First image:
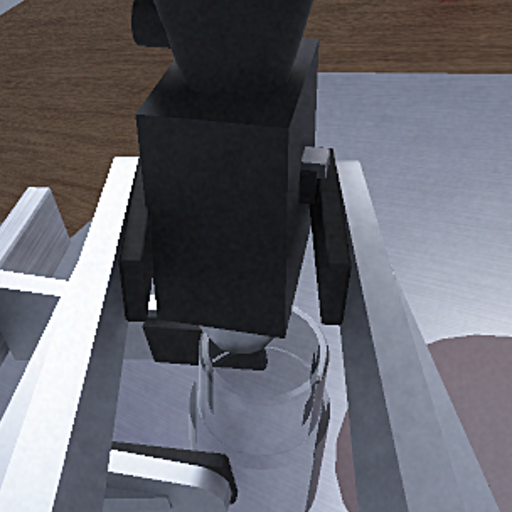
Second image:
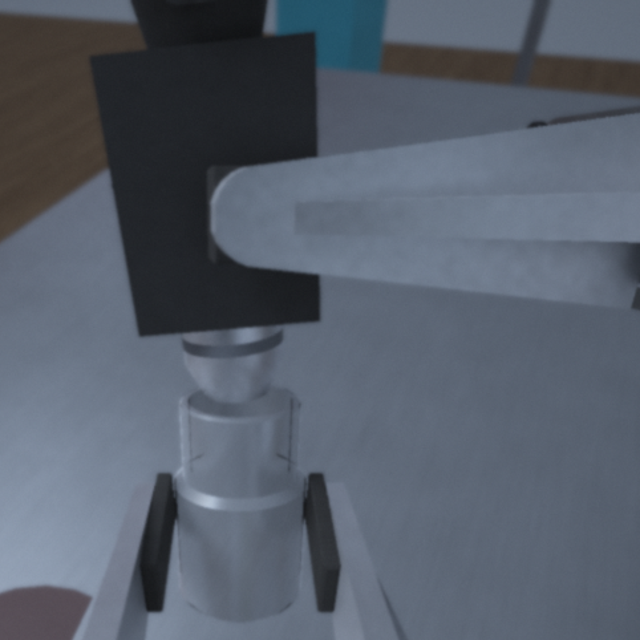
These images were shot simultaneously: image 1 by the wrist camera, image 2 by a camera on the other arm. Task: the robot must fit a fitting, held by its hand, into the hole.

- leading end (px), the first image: (242, 329)
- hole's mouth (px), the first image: (264, 347)
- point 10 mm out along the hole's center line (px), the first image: (267, 298)
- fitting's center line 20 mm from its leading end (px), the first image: (239, 213)
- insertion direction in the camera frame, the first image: [-0.03, 0.79, 0.61]
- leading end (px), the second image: (237, 390)
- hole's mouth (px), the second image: (240, 399)
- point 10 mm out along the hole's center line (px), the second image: (240, 331)
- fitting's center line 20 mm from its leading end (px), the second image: (223, 241)
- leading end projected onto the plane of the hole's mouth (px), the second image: (237, 406)
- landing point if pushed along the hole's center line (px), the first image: (241, 340)
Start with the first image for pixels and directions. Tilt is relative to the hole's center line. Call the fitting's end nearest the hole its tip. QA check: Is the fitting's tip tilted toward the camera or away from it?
The tip is tilted 6° toward the camera.
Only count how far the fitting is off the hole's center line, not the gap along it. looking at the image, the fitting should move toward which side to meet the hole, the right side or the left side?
the right side
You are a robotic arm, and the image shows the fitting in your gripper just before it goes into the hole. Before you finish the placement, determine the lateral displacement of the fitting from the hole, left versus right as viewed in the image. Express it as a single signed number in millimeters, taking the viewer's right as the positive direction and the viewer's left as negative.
-3.2 mm
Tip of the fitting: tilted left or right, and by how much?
Right by 3°
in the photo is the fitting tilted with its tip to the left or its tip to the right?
right
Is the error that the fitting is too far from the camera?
Yes
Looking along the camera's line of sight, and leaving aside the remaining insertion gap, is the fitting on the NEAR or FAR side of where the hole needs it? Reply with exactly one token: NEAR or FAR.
FAR
